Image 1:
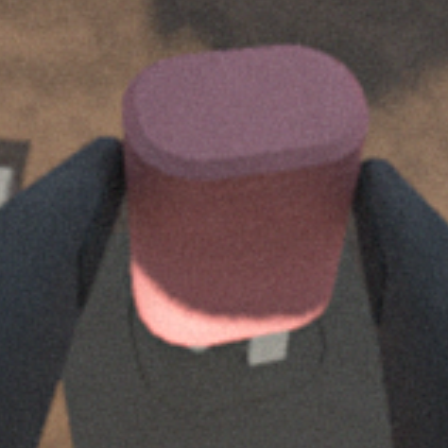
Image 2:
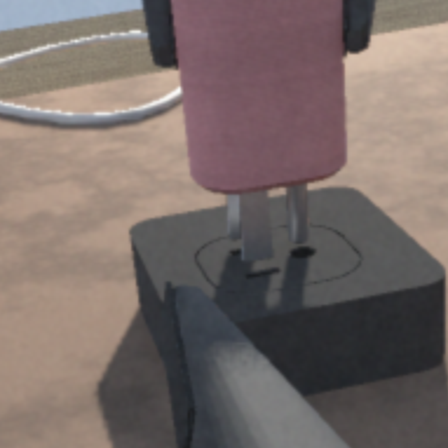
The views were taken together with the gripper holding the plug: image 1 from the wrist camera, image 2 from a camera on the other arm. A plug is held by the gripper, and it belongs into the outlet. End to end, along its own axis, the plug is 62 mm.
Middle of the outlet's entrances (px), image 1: (227, 327)
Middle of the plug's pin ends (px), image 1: (230, 334)
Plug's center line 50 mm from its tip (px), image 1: (244, 156)
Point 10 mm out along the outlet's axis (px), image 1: (229, 298)
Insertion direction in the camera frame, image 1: [-0.15, 0.63, 0.76]
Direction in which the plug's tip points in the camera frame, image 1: [-0.15, 0.63, 0.76]
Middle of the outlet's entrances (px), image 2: (276, 256)
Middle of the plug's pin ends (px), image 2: (273, 244)
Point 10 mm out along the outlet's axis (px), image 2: (273, 214)
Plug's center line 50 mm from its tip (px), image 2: (257, 14)
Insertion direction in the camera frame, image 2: [0.09, 0.89, 0.45]
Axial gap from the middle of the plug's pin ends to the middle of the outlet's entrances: 1.8 mm
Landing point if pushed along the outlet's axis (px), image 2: (274, 252)
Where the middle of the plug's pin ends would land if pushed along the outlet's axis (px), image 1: (230, 339)

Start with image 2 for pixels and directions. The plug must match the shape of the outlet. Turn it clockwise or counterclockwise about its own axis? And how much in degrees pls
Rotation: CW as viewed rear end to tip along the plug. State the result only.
Counterclockwise, 2°

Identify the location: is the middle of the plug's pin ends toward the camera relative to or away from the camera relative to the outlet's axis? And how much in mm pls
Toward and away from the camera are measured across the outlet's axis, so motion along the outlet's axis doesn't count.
Away, 2.6 mm

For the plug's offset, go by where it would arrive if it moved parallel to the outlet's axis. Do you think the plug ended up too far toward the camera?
No

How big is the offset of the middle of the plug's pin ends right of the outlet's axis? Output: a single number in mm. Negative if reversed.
-0.5

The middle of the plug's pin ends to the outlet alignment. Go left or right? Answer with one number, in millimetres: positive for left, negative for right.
-0.5

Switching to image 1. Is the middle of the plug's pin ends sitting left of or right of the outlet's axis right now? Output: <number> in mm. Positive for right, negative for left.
0.6
